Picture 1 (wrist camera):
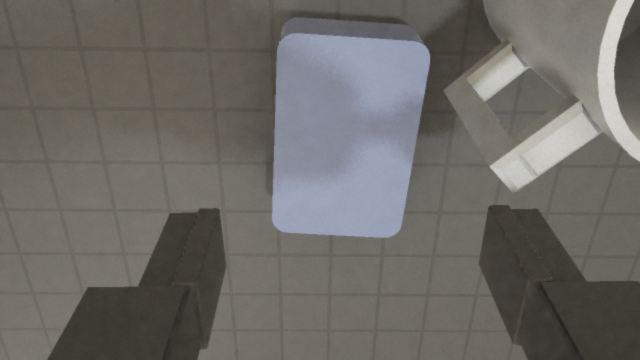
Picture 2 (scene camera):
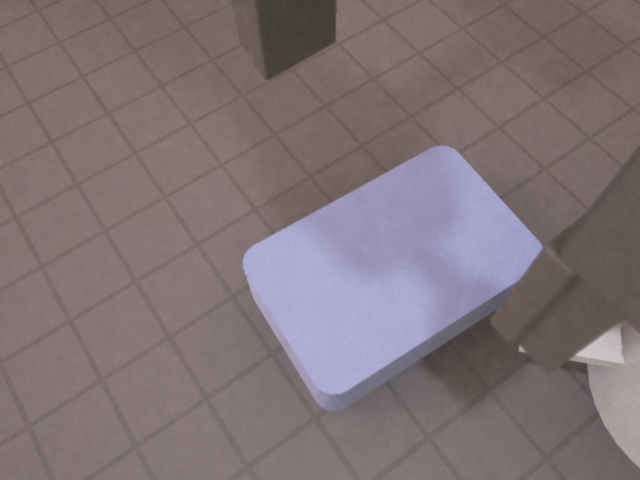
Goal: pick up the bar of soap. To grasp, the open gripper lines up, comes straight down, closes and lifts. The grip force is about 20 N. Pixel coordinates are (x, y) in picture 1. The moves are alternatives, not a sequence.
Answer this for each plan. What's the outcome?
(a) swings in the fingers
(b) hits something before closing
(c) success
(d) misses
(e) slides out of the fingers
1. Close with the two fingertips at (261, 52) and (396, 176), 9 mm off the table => b
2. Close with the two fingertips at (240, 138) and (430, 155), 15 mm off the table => c
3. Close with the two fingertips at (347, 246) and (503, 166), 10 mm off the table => e
